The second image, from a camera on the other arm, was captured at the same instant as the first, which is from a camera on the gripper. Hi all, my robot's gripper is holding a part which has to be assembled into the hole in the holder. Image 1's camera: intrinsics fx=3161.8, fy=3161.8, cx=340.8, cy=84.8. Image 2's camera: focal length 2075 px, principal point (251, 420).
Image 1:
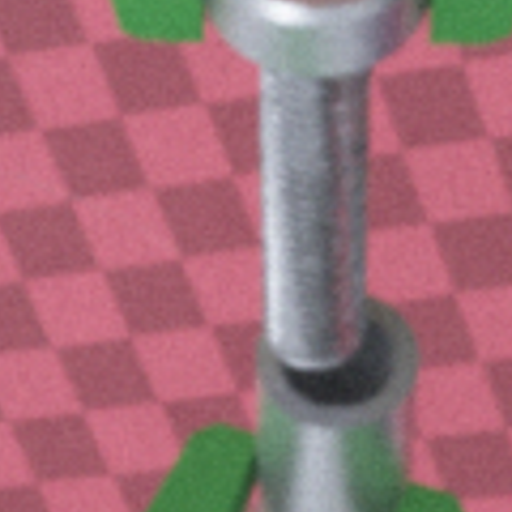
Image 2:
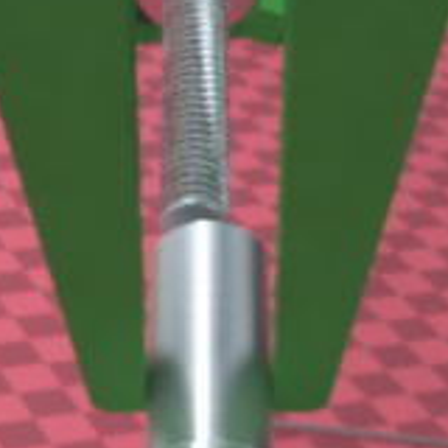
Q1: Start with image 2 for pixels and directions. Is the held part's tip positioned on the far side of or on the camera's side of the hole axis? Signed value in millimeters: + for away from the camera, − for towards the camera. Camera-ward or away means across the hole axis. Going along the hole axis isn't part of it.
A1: -0.6

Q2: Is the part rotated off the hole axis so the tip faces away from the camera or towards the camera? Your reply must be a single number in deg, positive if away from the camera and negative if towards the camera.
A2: 0

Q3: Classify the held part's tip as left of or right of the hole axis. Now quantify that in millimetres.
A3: 1.3 mm left

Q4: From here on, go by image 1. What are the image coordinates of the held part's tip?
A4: (313, 328)

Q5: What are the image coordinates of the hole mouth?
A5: (337, 357)

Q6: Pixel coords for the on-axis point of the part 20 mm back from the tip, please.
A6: (315, 128)

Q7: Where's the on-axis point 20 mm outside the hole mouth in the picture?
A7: (341, 164)

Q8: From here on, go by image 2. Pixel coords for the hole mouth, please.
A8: (209, 264)

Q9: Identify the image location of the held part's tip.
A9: (194, 228)

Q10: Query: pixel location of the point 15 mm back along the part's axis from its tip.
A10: (195, 108)

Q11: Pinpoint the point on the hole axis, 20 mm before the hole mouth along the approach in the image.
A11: (209, 103)

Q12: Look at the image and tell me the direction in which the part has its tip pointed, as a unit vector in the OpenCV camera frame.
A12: [0.01, 0.76, -0.65]

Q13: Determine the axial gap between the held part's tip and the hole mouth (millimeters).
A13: 3.6

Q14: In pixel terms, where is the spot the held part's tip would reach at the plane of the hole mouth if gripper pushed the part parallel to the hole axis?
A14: (193, 258)

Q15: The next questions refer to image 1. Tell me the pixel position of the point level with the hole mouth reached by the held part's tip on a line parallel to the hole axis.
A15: (313, 360)
